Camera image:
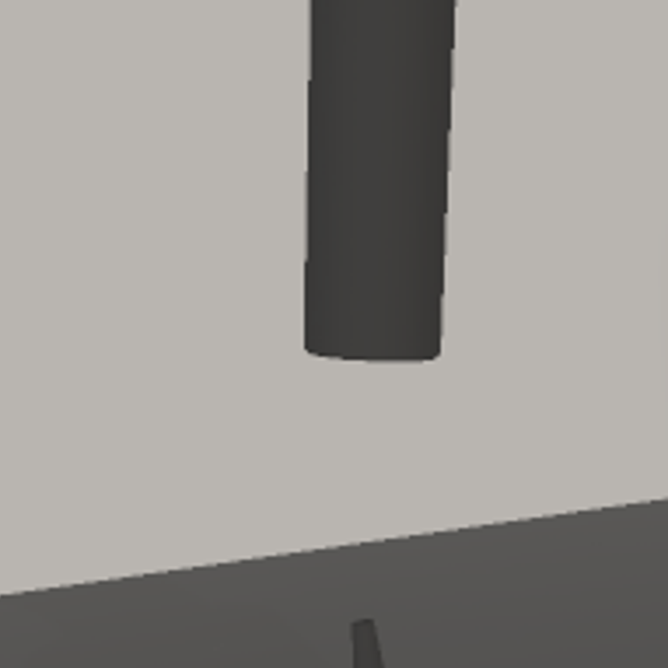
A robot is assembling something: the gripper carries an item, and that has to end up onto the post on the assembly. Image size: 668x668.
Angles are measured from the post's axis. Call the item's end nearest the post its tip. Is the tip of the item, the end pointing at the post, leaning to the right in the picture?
No
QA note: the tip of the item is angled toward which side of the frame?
Left
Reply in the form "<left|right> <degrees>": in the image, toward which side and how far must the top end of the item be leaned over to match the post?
left 9
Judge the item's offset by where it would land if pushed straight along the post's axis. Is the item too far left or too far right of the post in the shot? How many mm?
Right, 3.5 mm
